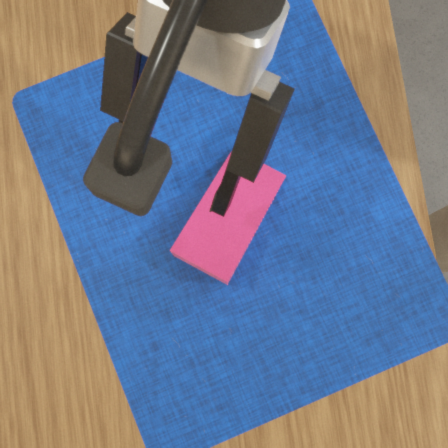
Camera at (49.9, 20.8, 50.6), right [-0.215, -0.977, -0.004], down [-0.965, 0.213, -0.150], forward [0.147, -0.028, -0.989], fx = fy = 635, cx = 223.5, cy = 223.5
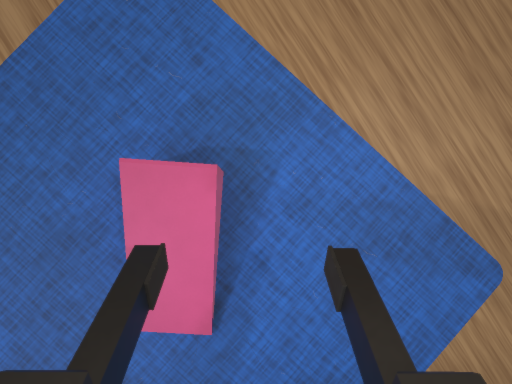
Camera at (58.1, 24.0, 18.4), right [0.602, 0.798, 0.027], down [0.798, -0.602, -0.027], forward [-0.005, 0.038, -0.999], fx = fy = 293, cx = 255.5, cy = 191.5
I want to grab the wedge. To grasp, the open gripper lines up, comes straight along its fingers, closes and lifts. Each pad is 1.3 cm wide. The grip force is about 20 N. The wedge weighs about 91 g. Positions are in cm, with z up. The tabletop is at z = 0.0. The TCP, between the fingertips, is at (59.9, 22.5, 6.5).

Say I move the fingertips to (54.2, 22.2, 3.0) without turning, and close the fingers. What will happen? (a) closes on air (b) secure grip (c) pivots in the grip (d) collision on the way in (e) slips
b

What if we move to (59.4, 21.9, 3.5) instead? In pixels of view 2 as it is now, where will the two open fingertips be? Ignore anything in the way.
(166, 242) and (293, 244)

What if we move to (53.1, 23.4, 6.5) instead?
(81, 107) and (240, 111)
